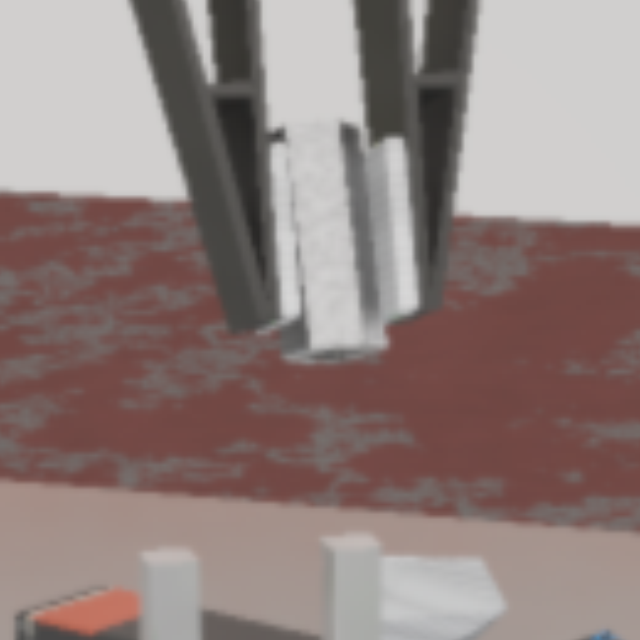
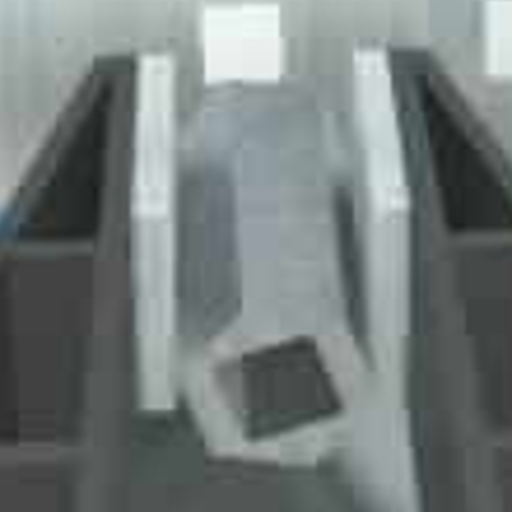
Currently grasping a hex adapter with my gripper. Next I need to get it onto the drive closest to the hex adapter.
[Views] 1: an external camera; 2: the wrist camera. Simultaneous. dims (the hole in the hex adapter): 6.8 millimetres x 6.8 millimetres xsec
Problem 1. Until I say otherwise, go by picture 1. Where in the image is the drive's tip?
(351, 541)
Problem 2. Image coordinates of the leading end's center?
(334, 354)
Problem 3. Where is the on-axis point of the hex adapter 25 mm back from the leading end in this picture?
(311, 157)
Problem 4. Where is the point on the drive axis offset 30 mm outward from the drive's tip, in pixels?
(350, 306)
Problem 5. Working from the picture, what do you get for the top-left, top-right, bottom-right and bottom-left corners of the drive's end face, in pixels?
(320, 537), (368, 533), (383, 546), (333, 550)
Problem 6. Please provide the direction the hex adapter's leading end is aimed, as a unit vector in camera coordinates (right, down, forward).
[0.11, 0.99, -0.10]
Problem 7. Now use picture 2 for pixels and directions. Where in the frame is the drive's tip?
(242, 44)
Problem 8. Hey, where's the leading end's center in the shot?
(260, 147)
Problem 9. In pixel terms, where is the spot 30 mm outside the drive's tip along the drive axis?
(249, 104)
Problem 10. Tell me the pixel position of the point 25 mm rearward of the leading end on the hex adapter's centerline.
(276, 357)
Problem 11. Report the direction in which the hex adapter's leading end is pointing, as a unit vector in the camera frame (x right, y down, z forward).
[-0.05, -0.47, 0.88]
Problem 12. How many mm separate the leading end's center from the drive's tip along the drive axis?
23.0 mm
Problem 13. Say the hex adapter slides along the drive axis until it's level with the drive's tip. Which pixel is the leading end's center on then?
(253, 96)
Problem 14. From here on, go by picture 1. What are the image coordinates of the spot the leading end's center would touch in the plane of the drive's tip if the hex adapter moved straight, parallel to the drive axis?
(335, 533)
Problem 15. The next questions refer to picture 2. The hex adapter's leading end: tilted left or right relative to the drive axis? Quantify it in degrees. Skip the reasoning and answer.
Left, 0.9°
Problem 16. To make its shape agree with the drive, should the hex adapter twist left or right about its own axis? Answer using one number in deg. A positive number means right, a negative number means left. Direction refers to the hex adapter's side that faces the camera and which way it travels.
20.2
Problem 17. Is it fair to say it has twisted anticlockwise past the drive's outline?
Yes
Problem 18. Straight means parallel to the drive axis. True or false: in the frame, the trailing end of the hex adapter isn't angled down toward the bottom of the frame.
False
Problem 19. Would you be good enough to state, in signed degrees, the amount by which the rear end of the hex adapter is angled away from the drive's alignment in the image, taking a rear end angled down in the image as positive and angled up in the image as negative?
+21.8°
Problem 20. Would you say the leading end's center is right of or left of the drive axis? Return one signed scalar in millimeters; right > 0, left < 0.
0.9
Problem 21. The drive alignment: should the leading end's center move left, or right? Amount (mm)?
Left, 0.9 mm
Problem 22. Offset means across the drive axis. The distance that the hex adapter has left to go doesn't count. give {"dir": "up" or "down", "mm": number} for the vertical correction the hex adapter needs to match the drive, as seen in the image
{"dir": "up", "mm": 4.4}
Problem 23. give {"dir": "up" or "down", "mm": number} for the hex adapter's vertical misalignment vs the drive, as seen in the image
{"dir": "down", "mm": 4.4}
